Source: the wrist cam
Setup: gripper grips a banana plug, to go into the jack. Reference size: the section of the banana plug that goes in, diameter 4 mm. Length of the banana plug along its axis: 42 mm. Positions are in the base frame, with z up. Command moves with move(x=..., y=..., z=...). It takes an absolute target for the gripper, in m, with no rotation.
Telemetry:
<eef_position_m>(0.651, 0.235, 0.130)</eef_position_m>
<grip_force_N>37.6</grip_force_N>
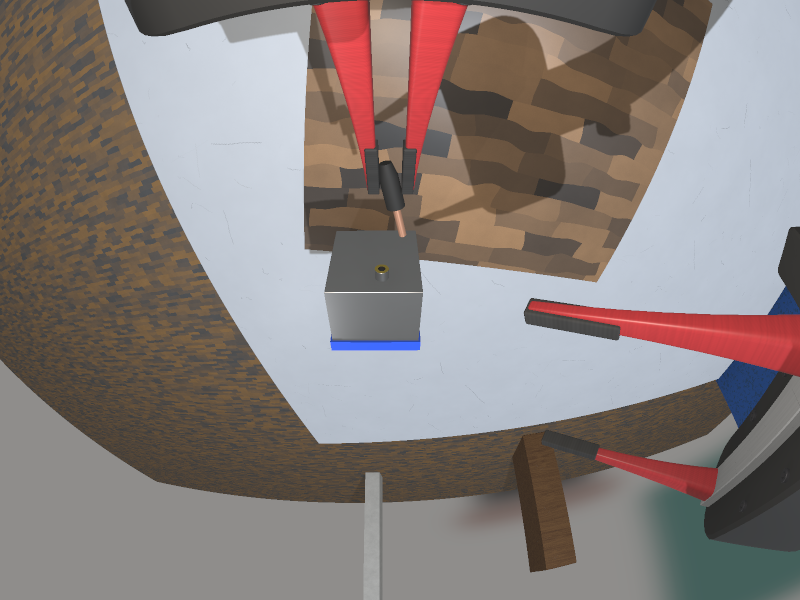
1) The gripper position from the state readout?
(0.651, 0.235, 0.130)
